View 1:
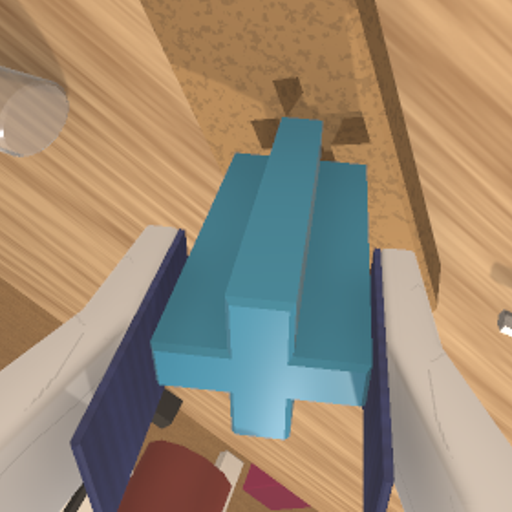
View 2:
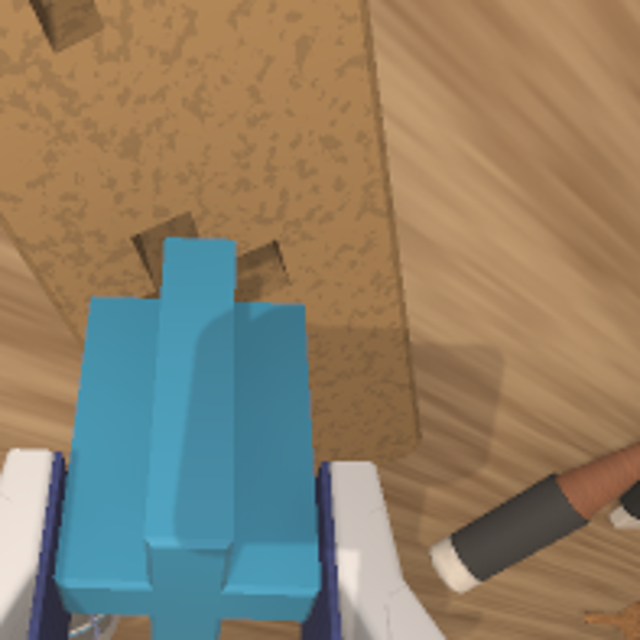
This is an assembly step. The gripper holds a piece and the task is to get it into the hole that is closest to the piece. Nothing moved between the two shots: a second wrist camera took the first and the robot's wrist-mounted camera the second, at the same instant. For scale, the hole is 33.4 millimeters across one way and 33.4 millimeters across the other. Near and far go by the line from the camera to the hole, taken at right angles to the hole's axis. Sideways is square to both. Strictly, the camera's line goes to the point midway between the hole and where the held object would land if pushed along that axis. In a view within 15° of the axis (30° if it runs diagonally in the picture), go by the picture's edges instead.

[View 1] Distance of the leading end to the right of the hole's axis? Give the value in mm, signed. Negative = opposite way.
3.4
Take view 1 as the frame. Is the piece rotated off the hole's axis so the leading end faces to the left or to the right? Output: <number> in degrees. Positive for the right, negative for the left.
-10
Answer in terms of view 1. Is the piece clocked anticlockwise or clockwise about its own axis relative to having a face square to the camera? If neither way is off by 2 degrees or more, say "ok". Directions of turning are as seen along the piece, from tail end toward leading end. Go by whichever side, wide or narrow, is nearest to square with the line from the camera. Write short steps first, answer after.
Across its leading end, its midline runs from (239, 167) to (361, 178)
Square to the camera, that would run from (239, 161) to (360, 184)
So it's rolled about 7° anticlockwise
So: anticlockwise
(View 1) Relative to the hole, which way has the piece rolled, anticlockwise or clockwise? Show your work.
Across its leading end, its midline runs from (239, 167) to (361, 178)
Matched to the hole, that would run from (243, 183) to (359, 160)
So it's rolled about 20° clockwise
So: clockwise
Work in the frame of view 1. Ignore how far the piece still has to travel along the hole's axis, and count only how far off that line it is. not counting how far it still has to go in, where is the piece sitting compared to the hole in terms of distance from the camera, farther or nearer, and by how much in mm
farther, 4.1 mm
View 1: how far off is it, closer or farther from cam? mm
farther, 4.1 mm
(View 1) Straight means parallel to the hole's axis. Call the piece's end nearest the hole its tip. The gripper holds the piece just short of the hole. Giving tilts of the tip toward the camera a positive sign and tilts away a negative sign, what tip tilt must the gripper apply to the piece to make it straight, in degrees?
+10°
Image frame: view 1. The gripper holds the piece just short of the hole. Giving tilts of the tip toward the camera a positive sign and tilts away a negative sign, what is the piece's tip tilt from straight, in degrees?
-10°
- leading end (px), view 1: (300, 172)
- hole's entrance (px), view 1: (308, 131)
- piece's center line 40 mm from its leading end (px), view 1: (271, 317)
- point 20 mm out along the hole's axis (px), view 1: (279, 180)
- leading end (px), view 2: (197, 319)
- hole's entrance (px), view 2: (193, 301)
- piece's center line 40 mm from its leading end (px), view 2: (189, 537)
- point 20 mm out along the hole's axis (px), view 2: (218, 381)
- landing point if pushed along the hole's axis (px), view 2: (184, 278)
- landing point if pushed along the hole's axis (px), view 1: (313, 147)
